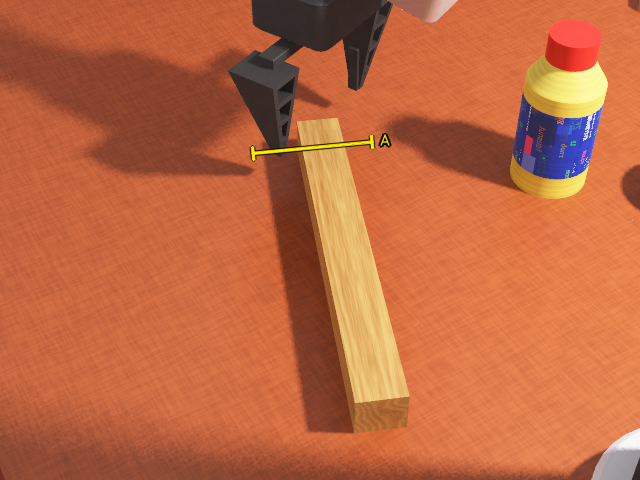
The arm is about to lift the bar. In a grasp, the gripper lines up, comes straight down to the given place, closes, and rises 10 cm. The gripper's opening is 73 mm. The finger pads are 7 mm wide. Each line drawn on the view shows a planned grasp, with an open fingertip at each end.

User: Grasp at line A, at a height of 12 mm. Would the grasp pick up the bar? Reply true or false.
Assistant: true

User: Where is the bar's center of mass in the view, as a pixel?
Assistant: (344, 254)
